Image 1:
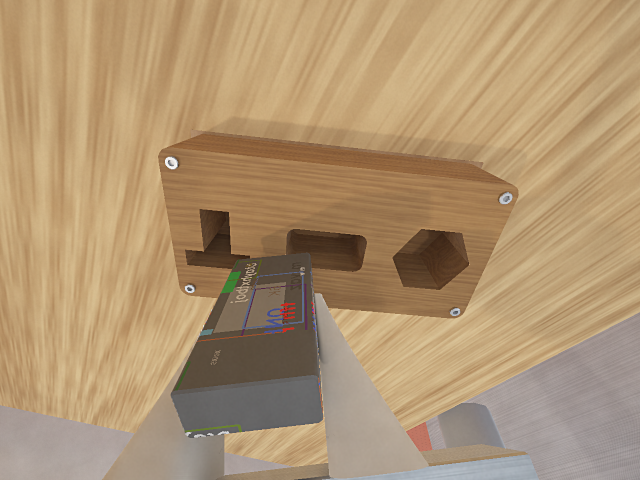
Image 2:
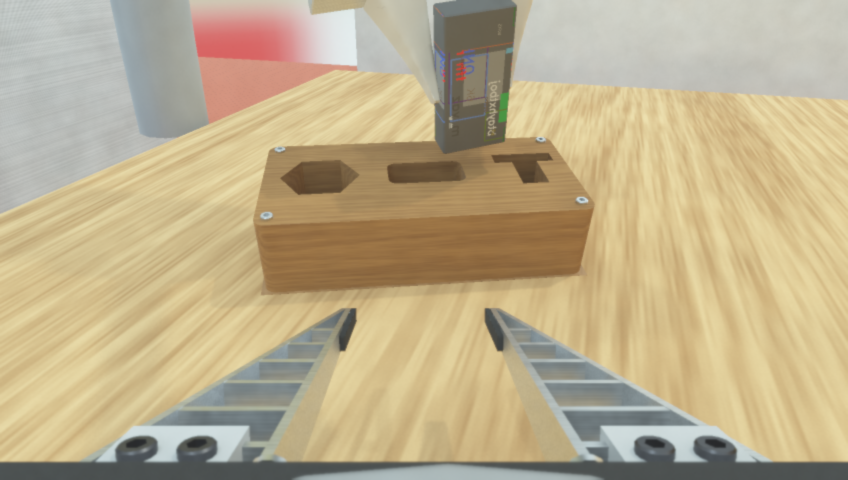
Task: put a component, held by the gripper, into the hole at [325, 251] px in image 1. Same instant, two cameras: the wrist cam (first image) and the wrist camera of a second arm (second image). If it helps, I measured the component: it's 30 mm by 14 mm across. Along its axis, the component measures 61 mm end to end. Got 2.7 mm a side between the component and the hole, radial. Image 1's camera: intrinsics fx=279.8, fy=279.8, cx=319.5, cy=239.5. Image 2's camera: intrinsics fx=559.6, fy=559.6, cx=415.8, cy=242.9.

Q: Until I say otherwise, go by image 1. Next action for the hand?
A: Tilt the component's back end 3° to the left and 7° away from the viewer, pivoting on its tip. Twist it 11° clockwise, as seen from its back end. Shift the component 20.3 mm to the right and 4.5 mm toward the viewer. Then slide it straight in.
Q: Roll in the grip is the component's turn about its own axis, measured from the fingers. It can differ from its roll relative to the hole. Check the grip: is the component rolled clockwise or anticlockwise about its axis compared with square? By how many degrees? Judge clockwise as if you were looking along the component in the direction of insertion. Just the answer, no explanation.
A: 0°
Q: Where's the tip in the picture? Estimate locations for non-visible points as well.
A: (275, 270)
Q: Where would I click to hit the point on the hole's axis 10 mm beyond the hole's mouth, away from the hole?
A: (325, 263)
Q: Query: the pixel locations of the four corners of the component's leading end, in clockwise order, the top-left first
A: (237, 260), (308, 253), (311, 281), (243, 288)
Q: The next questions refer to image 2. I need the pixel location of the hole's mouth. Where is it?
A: (425, 172)
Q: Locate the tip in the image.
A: (469, 140)
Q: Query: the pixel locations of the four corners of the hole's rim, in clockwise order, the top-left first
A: (386, 163), (459, 160), (467, 180), (389, 184)
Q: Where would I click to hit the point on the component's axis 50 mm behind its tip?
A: (473, 33)
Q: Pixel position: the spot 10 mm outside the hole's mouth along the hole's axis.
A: (426, 152)
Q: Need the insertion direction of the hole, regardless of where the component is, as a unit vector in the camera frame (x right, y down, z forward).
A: [-0.01, 0.81, 0.58]
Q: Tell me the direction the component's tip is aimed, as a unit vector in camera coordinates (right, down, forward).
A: [0.03, 0.73, 0.68]
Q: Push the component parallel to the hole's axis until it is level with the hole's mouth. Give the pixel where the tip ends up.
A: (467, 166)
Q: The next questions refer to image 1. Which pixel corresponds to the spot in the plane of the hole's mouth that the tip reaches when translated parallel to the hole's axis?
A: (279, 254)
